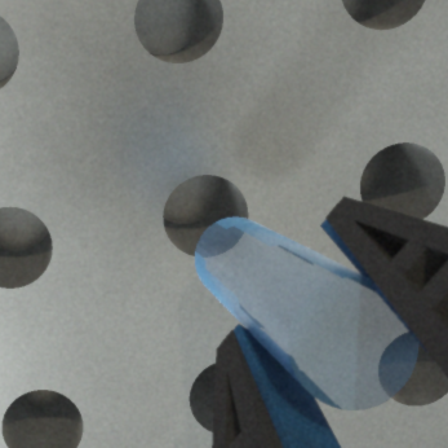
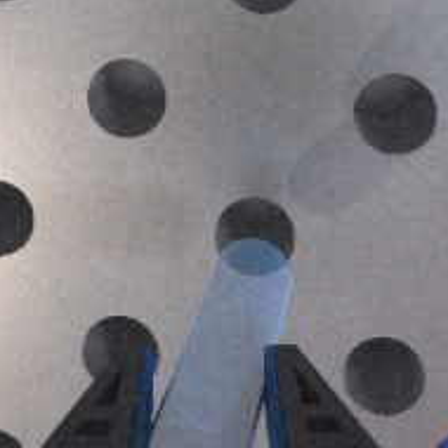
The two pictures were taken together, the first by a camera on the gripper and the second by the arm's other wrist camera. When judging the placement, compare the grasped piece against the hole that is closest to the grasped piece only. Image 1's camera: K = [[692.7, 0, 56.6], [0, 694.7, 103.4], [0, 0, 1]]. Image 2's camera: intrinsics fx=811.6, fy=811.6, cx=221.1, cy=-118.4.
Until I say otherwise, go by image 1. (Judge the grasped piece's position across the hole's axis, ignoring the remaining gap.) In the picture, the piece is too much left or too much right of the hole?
Too much right
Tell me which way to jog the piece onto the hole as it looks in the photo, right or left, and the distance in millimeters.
Left, 1.0 millimeters
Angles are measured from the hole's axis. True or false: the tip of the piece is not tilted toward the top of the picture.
True
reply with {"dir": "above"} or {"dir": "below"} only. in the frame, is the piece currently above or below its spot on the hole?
{"dir": "below"}
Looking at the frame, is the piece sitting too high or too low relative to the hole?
Too low
